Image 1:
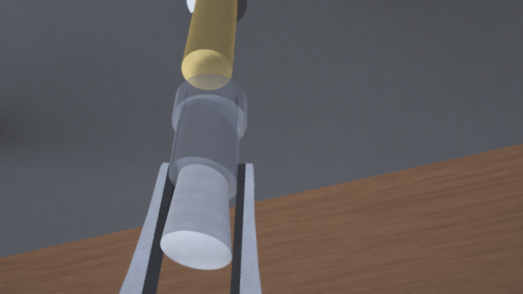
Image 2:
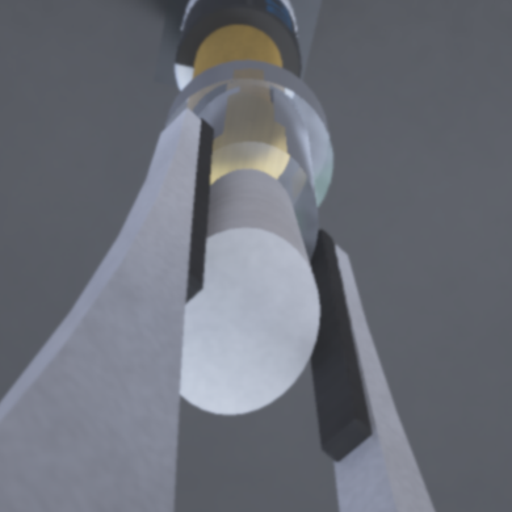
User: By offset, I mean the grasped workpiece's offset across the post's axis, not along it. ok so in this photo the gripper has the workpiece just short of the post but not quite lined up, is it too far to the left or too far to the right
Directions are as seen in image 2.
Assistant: too far to the right

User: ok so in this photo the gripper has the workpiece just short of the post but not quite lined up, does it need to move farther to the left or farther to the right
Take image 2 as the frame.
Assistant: farther to the left

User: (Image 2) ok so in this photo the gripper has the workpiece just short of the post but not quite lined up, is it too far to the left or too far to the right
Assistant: too far to the right

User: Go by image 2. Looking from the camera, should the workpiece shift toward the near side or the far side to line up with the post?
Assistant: Far side

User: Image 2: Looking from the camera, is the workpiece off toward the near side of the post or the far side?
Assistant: Near side

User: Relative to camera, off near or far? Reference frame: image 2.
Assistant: Near
